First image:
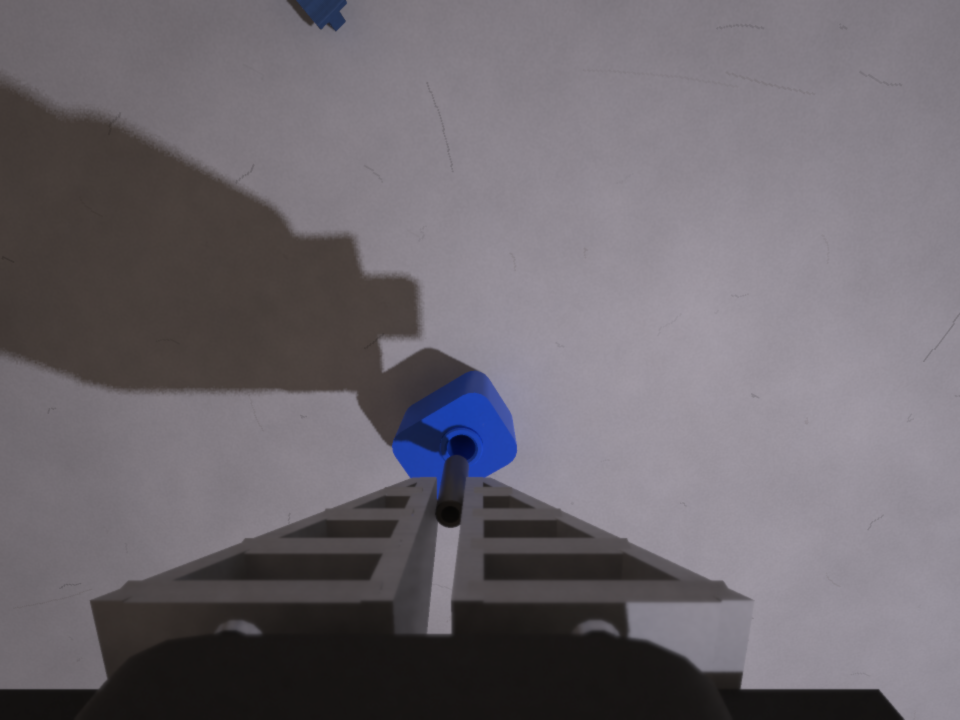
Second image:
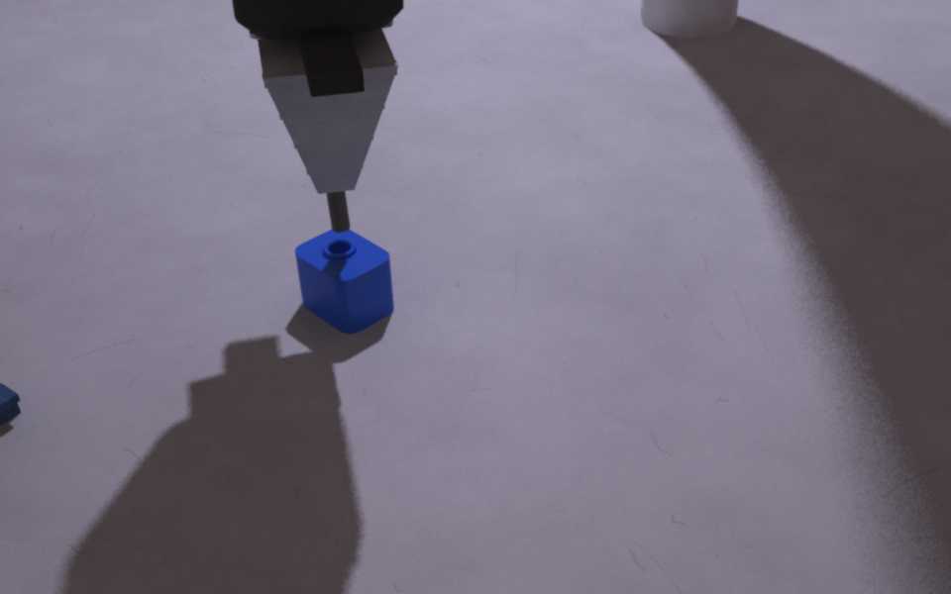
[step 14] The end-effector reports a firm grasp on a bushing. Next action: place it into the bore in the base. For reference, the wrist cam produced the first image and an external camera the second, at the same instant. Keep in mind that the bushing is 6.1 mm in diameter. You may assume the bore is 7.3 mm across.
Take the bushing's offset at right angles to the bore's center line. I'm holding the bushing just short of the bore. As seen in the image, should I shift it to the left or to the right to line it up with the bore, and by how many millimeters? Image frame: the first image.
To the right, 0.7 mm
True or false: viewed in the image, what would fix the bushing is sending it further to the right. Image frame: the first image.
True
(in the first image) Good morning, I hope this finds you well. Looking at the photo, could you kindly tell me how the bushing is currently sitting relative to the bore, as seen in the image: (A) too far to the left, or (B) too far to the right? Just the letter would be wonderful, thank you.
A
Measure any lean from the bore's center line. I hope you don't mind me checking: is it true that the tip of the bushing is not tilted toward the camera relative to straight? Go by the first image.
Yes
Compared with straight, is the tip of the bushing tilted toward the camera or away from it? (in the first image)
The tip is tilted 2° away from the camera.
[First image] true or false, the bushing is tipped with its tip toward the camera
false
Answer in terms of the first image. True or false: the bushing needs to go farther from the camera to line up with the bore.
False
